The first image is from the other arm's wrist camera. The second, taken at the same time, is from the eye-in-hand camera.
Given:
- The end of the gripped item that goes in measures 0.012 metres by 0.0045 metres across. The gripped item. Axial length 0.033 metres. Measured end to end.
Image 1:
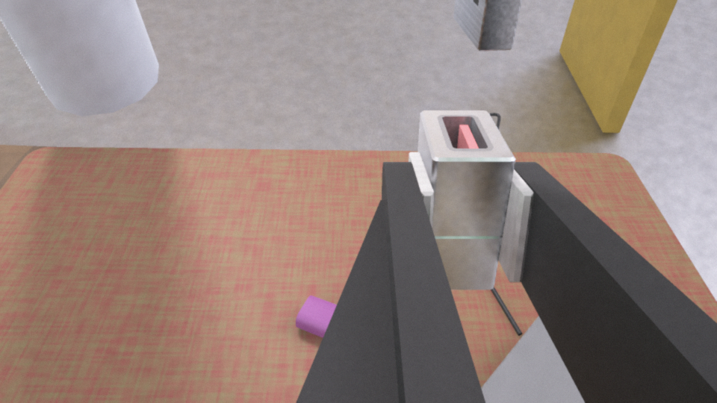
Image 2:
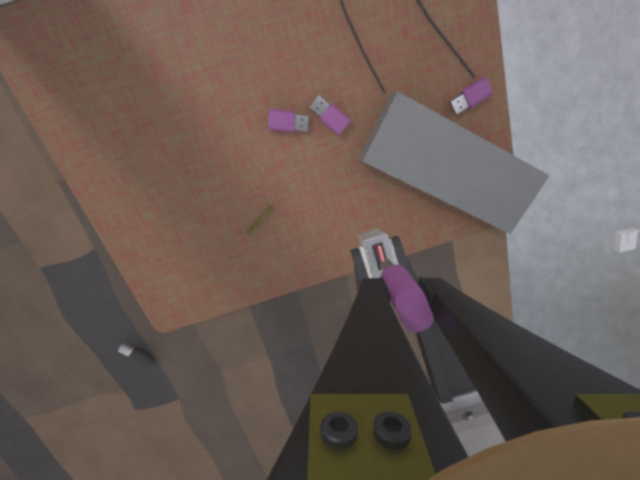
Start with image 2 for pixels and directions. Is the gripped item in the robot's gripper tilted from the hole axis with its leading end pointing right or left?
left
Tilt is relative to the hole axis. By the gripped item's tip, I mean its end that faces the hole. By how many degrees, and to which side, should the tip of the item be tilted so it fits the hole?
3° to the right
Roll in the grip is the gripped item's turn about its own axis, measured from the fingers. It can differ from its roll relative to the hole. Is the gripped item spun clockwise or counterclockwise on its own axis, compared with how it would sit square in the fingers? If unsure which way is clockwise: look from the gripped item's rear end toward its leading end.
counterclockwise
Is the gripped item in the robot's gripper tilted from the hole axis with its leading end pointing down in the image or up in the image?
up
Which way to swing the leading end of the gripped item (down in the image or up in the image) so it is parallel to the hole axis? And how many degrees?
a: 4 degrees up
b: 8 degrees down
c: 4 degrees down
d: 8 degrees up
b
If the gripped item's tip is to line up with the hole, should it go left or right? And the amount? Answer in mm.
left, 1.2 mm
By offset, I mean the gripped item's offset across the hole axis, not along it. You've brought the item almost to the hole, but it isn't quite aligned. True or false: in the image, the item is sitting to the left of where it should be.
False
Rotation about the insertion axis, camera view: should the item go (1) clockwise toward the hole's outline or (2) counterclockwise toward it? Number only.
1
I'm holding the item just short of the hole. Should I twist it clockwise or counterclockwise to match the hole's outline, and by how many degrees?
Clockwise, 7 degrees.
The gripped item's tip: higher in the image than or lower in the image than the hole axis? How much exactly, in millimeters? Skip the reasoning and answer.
lower, 3.7 mm
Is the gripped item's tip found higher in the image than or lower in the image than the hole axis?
lower
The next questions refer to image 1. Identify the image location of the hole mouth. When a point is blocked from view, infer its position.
(463, 131)
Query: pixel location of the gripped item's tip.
(480, 33)
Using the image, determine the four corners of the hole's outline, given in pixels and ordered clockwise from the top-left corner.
(441, 116), (472, 116), (488, 148), (453, 148)
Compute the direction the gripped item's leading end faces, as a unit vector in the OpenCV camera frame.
[-0.01, 0.77, 0.63]
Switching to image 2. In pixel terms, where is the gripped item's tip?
(389, 272)
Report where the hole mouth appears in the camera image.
(380, 256)
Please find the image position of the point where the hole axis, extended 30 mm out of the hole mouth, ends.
(393, 272)
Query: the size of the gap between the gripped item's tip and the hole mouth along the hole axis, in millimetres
15.7 mm
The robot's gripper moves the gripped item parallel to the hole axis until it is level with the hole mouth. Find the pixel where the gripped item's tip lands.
(382, 264)
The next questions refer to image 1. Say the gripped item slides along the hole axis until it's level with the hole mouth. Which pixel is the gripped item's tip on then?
(468, 142)
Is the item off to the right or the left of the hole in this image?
The right
